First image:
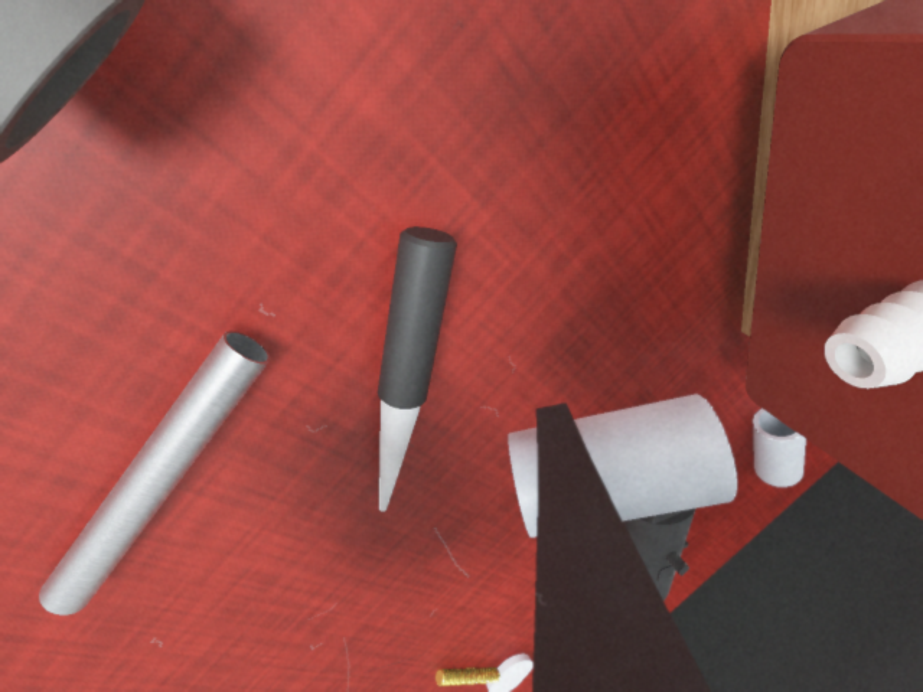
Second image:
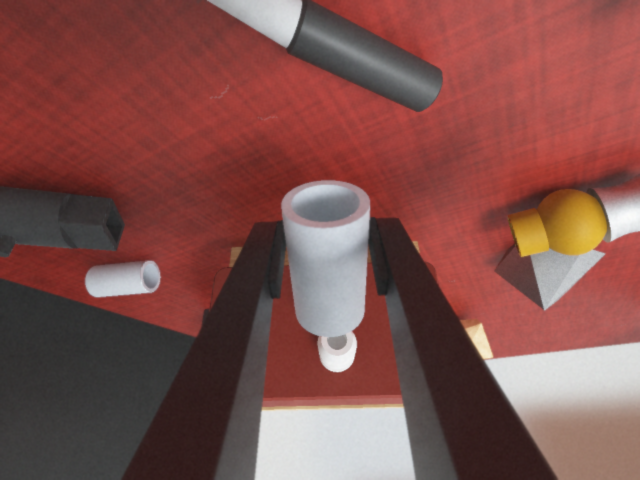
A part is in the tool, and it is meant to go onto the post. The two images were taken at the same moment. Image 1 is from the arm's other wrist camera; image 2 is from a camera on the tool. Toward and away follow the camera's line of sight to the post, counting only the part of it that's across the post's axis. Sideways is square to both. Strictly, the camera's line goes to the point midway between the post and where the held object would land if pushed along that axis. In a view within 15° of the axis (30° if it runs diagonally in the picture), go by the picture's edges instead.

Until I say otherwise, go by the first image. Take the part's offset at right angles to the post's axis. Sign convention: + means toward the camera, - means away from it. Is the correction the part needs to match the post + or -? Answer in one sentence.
The correction is +.

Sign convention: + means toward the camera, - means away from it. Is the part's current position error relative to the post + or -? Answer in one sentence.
The error is -.
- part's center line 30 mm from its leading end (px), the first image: (539, 479)
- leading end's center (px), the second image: (329, 308)
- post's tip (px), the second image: (337, 339)

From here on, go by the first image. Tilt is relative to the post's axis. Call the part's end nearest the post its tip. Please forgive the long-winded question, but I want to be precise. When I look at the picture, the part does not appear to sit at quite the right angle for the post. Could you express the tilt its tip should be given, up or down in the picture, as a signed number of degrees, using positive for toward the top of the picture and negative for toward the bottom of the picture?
+18°

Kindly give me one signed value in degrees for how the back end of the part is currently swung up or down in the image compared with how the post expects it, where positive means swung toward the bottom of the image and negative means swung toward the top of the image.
-18°
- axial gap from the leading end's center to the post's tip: 30.6 mm
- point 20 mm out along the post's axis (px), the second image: (337, 321)
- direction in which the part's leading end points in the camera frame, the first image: [0.96, -0.23, -0.14]
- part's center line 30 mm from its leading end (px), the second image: (326, 216)
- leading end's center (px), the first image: (712, 446)
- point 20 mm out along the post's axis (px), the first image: (763, 410)
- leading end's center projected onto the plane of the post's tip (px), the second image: (330, 339)
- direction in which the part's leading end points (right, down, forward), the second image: [0.04, 0.78, 0.62]
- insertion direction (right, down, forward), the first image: [0.89, -0.42, 0.16]

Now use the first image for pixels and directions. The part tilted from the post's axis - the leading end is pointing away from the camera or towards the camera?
towards

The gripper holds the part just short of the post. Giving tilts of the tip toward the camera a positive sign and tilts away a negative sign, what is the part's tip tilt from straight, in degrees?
+11°
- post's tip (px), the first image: (853, 360)
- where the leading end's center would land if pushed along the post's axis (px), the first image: (850, 369)

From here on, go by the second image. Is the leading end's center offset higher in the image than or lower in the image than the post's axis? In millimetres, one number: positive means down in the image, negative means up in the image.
-0.1
